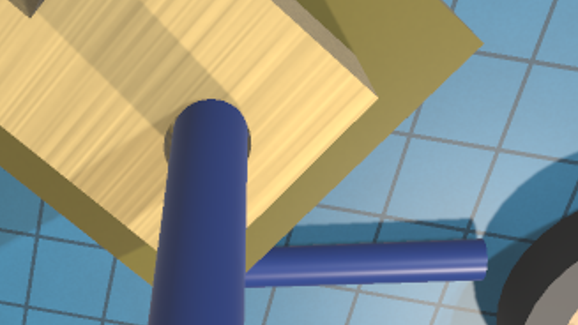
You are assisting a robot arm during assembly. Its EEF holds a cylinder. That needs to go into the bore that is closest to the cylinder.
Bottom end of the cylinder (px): (210, 133)
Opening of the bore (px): (207, 145)
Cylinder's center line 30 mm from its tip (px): (199, 271)
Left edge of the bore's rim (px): (163, 151)
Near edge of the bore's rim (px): (203, 103)
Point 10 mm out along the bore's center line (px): (209, 174)
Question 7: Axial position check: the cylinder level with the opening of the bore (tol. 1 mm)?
Yes
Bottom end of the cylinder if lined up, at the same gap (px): (207, 148)
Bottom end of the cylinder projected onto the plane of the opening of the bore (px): (209, 131)
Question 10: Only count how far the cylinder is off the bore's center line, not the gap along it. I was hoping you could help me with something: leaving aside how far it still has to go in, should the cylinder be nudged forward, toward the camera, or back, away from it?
back
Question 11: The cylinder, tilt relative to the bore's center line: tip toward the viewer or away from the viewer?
Toward
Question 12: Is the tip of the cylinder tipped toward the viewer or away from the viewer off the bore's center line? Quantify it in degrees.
Toward, 8.0 deg
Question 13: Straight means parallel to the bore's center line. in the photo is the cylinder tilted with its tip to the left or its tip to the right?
right
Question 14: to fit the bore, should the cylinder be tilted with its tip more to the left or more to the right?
left
